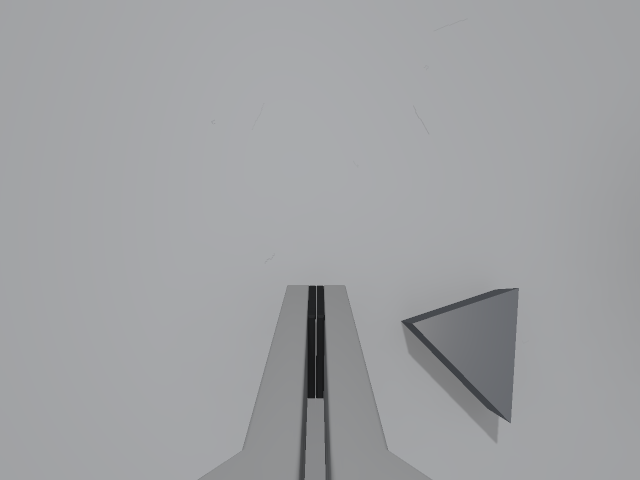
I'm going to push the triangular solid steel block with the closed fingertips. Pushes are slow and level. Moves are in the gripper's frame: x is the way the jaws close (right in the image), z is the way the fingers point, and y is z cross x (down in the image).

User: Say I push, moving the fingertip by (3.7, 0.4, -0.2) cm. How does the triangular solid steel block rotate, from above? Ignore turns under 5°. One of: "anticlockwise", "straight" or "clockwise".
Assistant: clockwise

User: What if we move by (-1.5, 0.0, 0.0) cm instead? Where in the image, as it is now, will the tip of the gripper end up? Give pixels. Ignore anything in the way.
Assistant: (261, 322)
